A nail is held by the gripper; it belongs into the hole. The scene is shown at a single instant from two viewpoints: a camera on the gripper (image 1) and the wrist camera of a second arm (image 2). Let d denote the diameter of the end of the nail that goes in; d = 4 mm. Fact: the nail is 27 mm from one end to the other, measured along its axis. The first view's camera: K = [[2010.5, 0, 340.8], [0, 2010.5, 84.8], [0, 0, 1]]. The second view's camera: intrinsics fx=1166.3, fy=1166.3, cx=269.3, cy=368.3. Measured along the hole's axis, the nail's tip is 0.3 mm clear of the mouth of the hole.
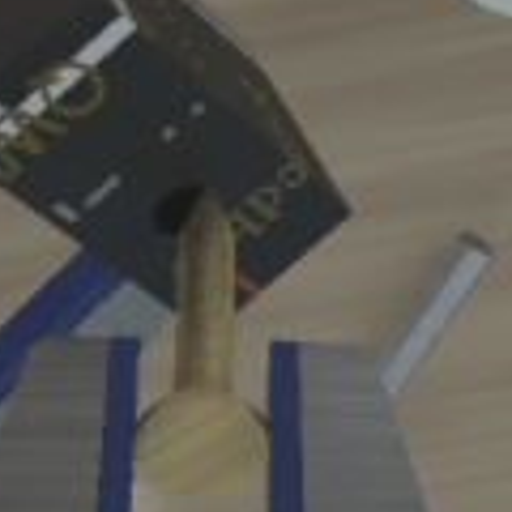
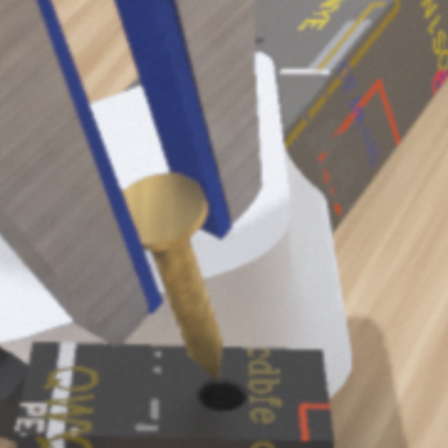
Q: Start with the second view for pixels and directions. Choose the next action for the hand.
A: Tilt the nail's rear end 13° right and 16° farther from the camera, pivoting on its tip. Move the nail 0.8 mm right and 2.6 mm closer to the camera. Then slide it straight in.
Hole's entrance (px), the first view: (186, 213)
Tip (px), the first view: (208, 188)
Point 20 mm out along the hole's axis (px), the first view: (280, 392)
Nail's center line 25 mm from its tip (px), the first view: (202, 426)
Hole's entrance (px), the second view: (221, 394)
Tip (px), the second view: (215, 377)
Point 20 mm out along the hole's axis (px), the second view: (230, 237)
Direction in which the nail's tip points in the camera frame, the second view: [0.16, 0.57, 0.80]
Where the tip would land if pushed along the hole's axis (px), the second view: (215, 378)
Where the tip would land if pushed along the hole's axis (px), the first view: (207, 186)
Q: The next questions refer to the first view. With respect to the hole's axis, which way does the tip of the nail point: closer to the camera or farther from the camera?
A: Farther
